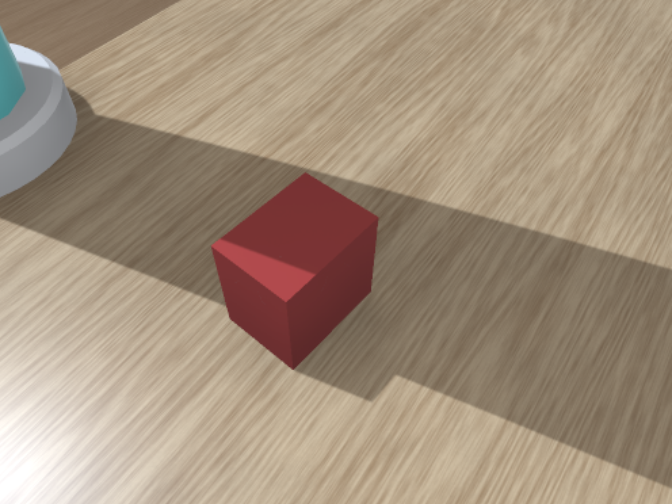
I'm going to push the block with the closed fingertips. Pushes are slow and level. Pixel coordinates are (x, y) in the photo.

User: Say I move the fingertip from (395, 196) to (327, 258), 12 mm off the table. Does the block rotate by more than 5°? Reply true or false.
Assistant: false
